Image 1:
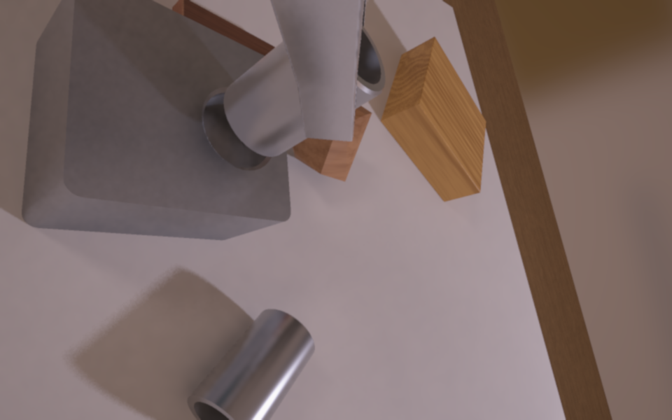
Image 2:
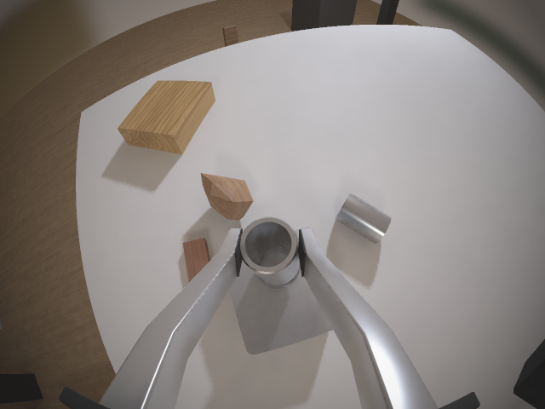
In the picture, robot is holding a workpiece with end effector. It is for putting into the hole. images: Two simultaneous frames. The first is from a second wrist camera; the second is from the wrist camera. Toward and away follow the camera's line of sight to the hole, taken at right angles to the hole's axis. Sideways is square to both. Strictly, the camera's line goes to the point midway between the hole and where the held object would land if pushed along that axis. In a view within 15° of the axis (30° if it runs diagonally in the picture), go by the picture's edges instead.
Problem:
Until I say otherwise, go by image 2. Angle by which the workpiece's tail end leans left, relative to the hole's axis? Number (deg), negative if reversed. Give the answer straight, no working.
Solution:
7

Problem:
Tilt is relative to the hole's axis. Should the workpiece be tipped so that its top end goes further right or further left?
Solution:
right

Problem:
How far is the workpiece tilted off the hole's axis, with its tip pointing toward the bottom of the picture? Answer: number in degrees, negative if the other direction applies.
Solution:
0
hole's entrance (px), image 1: (241, 128)
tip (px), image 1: (258, 118)
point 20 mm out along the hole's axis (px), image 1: (271, 111)
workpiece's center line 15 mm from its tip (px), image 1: (283, 101)
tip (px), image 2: (277, 263)
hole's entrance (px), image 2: (277, 266)
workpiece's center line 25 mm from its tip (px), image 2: (273, 255)
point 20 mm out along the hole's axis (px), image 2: (277, 261)
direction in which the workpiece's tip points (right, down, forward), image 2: [0.12, 0.47, 0.87]
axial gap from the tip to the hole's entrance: 0.0119 m
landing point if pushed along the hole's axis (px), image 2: (277, 266)
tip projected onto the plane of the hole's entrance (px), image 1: (241, 129)
